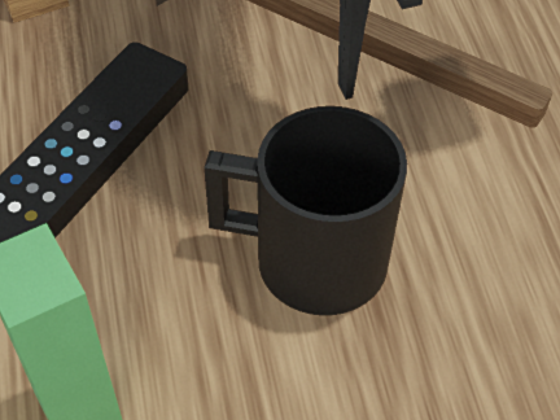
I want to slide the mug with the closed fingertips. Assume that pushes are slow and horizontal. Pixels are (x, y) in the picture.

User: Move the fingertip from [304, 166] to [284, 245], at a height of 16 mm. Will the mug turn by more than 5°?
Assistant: Yes

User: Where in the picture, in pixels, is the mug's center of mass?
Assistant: [315, 219]

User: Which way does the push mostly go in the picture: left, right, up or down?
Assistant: down
